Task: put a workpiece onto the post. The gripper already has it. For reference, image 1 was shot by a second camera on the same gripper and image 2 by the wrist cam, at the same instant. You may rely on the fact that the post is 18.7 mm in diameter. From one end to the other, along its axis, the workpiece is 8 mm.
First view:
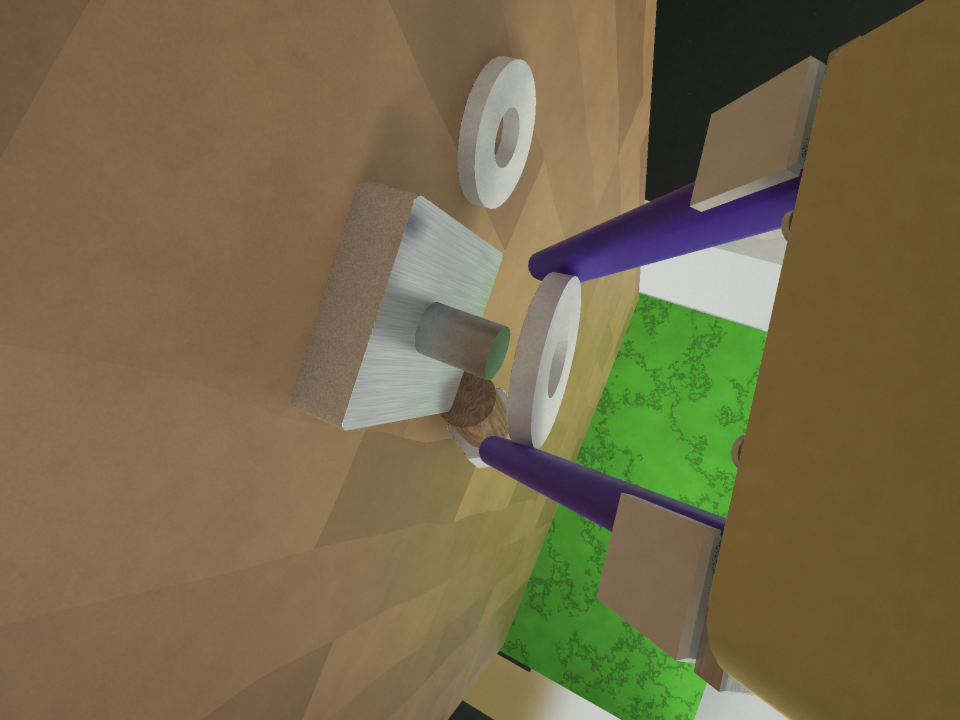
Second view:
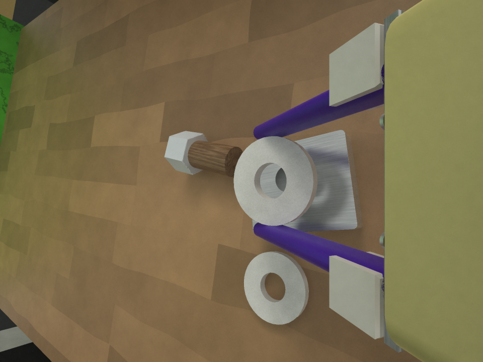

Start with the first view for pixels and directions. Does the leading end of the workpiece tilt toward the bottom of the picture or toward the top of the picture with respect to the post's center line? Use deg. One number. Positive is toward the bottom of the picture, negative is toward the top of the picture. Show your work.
Leading end at [535, 358]
10 mm back along its center line: [565, 365]
If it were straight, that would be at [564, 368]
The difference has a component of 3.8 px toward the top of the picture
At about 3.12 px/mm, that's 3.8 / 3.12 = 1.2 mm
Its rear end leans asin(1.2 / 10) = 7° that way, so its leading end points toward the bottom of the picture
Answer: 7
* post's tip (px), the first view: [498, 353]
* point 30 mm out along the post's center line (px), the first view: [584, 385]
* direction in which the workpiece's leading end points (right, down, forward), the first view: [-0.93, -0.22, 0.31]
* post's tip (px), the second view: [287, 178]
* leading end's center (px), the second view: [275, 181]
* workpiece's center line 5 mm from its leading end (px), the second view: [271, 181]
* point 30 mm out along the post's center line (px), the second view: [266, 171]
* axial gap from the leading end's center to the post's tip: 11.6 mm
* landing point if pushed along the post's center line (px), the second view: [283, 183]
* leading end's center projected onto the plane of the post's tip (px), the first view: [503, 346]

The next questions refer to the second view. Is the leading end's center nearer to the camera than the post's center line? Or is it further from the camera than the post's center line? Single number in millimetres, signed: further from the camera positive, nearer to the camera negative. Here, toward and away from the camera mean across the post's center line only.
2.3
